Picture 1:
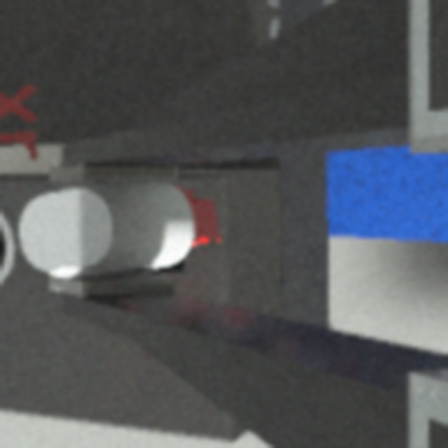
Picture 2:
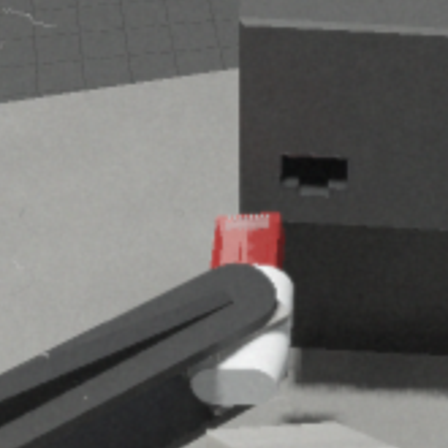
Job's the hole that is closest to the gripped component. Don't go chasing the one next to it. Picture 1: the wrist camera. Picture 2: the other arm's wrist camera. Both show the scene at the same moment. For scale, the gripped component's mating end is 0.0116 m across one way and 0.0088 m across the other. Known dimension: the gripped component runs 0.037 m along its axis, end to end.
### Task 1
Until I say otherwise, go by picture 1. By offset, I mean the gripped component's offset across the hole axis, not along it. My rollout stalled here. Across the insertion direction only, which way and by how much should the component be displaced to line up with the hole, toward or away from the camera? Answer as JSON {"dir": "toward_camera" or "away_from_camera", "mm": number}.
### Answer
{"dir": "away_from_camera", "mm": 11.8}
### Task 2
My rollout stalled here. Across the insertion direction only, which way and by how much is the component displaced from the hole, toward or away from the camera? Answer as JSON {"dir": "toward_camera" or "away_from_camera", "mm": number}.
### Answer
{"dir": "toward_camera", "mm": 11.8}
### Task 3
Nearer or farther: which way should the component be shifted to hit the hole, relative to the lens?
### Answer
Farther
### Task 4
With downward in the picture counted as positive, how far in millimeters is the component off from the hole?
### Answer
-3.6 mm
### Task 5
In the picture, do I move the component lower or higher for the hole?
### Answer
Move it lower in the picture.
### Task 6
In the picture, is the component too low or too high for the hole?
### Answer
It's too high in the picture.
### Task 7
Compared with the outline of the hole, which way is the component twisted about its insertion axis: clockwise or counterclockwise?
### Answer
It's twisted counterclockwise.
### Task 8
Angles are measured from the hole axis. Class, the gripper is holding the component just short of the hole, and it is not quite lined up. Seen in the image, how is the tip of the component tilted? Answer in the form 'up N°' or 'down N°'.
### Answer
down 3°
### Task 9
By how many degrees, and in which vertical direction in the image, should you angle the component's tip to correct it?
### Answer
3° up
